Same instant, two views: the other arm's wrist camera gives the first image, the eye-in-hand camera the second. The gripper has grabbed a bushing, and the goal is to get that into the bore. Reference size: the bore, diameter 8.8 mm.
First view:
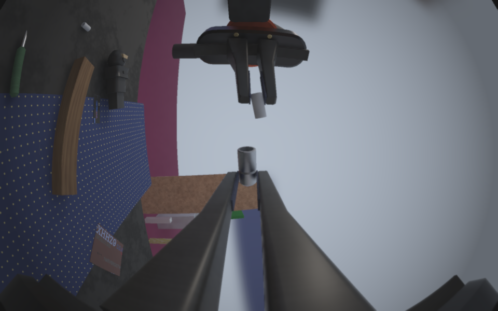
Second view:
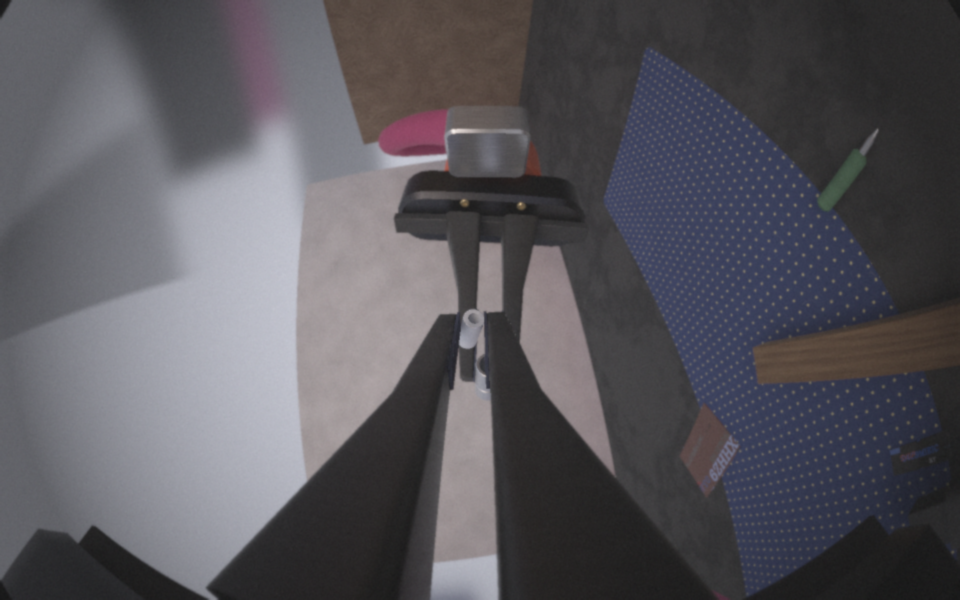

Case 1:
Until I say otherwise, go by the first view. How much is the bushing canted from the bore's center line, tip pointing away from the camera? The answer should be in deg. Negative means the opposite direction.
-6.0
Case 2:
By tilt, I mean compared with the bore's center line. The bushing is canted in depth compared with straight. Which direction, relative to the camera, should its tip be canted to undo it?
Away from the camera
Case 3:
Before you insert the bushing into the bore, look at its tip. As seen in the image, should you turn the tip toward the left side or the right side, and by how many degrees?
The left side, 9.8 degrees
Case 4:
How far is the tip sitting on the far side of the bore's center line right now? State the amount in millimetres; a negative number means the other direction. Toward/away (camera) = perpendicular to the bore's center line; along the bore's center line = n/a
1
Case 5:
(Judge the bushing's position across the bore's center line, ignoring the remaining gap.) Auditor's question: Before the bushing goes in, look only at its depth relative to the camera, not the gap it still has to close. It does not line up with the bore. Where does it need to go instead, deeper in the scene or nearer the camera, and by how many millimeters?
Nearer the camera, 1 mm
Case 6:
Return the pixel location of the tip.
[260, 117]
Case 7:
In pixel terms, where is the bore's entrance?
[246, 149]
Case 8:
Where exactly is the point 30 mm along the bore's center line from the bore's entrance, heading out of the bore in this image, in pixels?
[244, 99]
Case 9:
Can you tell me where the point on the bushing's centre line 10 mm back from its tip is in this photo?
[257, 101]
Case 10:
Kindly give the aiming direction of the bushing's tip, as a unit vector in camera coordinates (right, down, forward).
[0.20, 0.95, 0.25]
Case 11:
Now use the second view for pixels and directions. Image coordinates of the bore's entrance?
[490, 364]
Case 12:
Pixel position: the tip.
[466, 339]
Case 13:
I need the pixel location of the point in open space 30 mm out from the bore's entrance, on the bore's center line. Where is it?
[494, 318]
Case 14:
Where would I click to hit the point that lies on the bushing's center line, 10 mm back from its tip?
[471, 325]
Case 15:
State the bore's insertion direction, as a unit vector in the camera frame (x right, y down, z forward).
[-0.03, 0.66, 0.75]
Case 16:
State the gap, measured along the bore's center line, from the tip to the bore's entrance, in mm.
19
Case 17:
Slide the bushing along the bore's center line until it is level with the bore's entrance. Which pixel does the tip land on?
[467, 366]
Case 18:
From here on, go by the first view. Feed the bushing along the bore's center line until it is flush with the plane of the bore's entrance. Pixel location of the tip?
[261, 147]
